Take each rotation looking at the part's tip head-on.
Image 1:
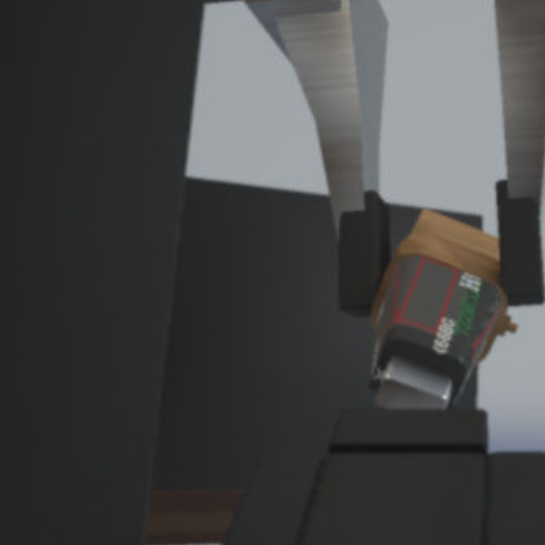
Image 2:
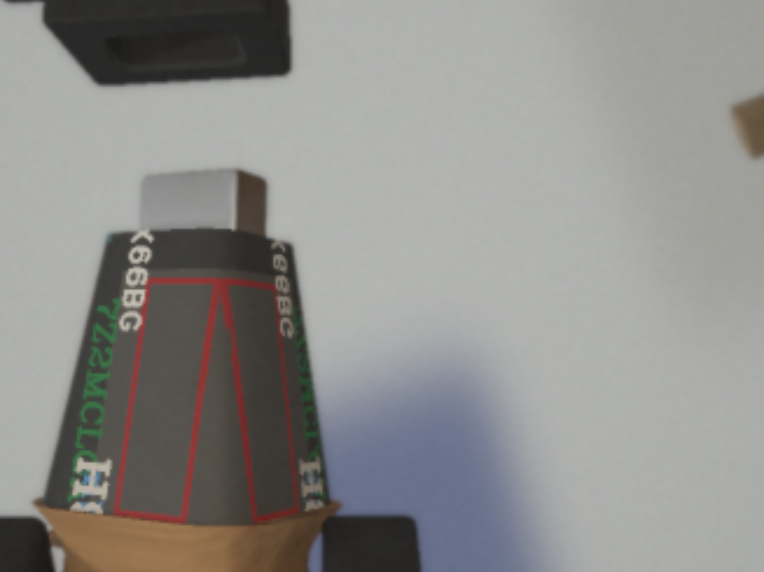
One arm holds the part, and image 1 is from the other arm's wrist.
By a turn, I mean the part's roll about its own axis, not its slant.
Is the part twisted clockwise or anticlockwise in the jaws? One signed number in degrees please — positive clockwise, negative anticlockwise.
27

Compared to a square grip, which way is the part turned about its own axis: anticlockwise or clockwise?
Clockwise
